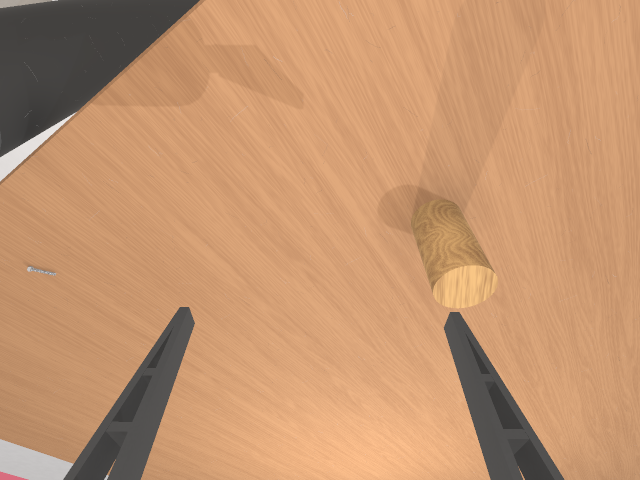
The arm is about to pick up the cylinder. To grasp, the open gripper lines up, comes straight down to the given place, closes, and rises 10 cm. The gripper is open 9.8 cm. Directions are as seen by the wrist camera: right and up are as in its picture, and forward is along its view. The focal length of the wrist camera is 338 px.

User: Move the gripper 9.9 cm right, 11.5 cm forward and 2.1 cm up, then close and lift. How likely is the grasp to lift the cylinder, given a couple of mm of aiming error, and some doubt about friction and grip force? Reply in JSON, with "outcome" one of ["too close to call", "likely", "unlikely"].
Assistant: {"outcome": "too close to call"}

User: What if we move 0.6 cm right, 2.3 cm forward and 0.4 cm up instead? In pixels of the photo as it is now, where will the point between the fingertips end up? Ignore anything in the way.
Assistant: (333, 298)

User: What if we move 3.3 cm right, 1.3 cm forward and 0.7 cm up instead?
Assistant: (396, 294)

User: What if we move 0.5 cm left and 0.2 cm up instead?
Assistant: (306, 312)

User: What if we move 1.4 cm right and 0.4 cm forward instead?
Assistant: (355, 315)

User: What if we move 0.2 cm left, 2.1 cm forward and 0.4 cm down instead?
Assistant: (314, 315)

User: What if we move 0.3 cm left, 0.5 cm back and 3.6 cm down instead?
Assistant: (310, 419)

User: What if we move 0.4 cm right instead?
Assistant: (328, 317)

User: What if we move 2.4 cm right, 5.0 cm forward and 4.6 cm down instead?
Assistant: (364, 383)
